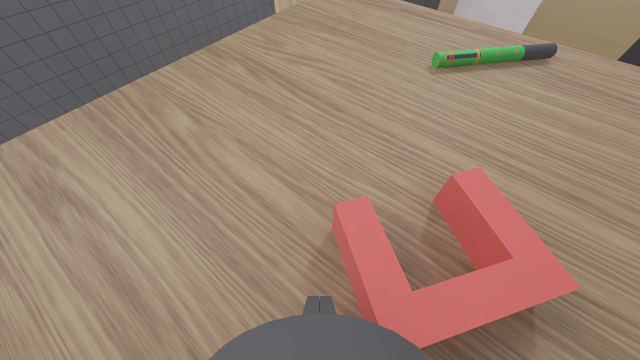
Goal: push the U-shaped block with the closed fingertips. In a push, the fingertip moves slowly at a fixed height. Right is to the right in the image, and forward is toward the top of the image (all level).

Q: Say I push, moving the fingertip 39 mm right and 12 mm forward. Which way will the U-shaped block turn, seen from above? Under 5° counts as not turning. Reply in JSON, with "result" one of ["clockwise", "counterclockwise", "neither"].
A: {"result": "neither"}
